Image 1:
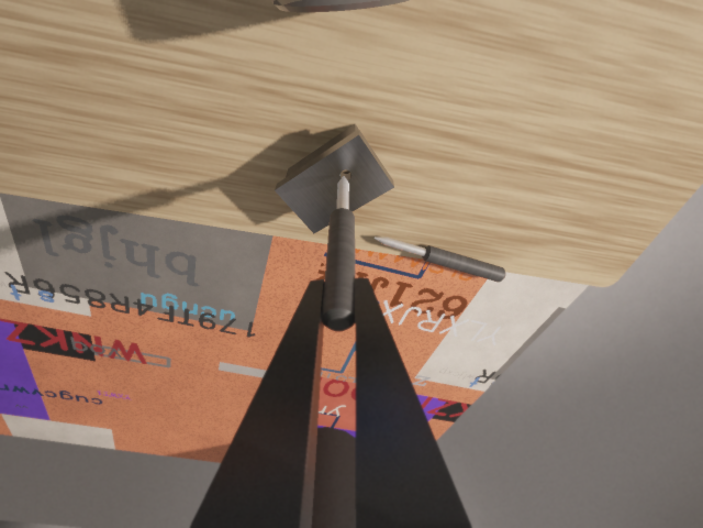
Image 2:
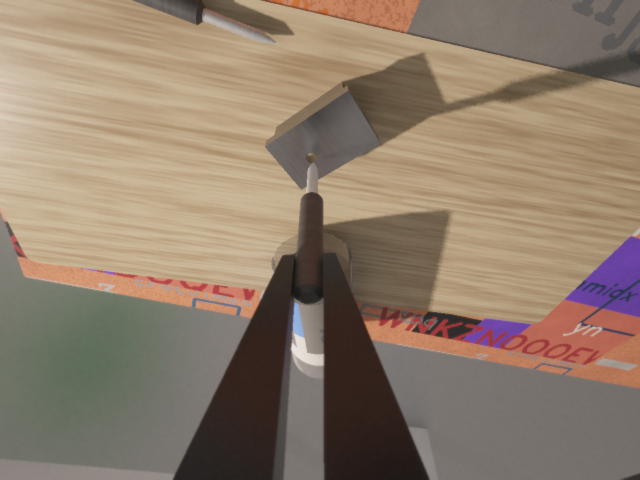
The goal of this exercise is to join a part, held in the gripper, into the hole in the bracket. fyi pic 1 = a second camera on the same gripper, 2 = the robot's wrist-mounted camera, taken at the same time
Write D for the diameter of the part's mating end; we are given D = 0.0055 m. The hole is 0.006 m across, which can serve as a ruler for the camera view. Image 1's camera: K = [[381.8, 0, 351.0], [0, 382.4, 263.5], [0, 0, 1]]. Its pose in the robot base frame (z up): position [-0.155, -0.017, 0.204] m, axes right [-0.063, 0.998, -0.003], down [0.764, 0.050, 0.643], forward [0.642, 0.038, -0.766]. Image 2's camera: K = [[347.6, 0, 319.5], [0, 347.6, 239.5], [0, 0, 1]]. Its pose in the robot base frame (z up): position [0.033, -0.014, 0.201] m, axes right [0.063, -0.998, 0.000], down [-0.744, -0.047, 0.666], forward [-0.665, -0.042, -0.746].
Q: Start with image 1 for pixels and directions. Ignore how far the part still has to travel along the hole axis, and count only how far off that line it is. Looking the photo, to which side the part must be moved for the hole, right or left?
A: Right

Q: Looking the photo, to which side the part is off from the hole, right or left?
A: Left

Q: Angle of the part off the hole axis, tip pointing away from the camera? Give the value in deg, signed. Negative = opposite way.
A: -1

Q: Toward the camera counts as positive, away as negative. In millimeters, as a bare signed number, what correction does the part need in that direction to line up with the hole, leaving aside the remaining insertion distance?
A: -1.1

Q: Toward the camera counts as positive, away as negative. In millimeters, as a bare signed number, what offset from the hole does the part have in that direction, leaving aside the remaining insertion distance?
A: 1.1
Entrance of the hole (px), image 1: (345, 175)
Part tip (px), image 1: (343, 176)
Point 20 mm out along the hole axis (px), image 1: (345, 195)
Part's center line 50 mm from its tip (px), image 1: (341, 236)
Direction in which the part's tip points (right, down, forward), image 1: [0.00, -0.65, 0.76]
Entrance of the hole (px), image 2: (311, 158)
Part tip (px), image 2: (313, 163)
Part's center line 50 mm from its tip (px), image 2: (311, 217)
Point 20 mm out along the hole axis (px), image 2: (310, 177)
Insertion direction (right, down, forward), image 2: [0.00, -0.67, 0.75]
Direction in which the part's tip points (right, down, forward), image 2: [0.00, -0.65, 0.76]
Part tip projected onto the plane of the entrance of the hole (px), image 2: (313, 159)
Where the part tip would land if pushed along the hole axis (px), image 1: (343, 173)
